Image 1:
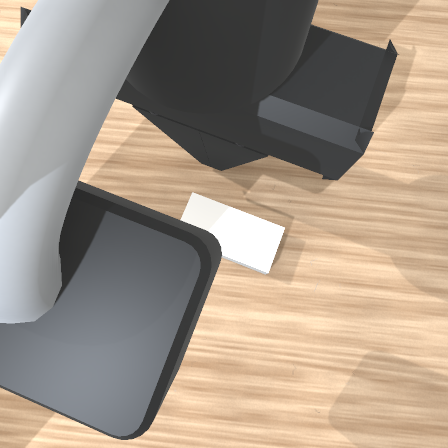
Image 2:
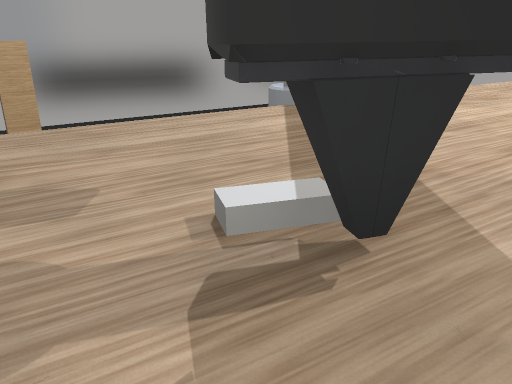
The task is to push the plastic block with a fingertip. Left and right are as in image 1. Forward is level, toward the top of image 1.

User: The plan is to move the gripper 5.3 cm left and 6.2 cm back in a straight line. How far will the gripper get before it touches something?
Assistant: About 1.9 cm
